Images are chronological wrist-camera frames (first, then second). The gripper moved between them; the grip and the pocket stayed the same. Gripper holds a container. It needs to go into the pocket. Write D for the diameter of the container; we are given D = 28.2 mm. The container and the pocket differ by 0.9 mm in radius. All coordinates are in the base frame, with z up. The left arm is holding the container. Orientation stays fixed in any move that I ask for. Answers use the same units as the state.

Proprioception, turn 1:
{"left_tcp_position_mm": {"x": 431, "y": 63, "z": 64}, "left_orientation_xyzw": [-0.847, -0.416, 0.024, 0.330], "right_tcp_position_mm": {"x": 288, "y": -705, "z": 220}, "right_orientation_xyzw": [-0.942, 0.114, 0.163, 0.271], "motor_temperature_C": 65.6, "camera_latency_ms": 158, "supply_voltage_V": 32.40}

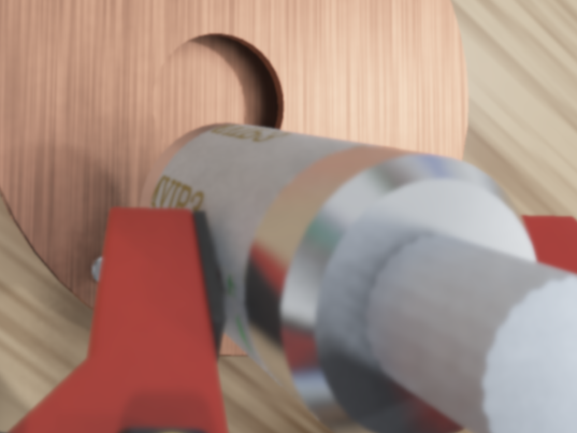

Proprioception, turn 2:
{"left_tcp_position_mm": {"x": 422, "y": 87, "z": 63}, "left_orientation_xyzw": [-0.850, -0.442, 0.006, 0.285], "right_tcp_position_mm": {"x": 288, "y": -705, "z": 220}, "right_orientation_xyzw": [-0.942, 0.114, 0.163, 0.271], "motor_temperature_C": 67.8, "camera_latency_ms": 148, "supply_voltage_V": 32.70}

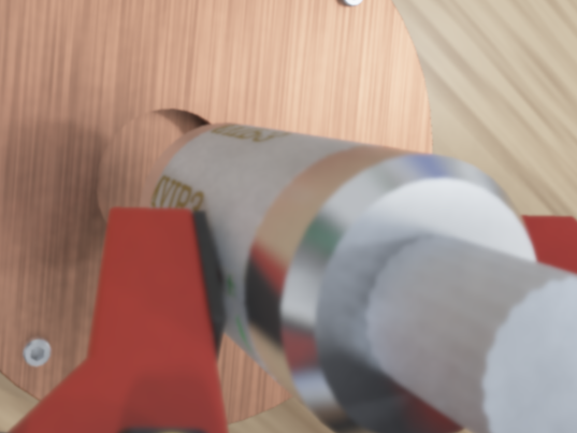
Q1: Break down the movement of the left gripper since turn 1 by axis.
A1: {"x": -9, "y": 24, "z": -1}
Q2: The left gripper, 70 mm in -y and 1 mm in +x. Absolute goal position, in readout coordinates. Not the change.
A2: {"x": 423, "y": 17, "z": 63}
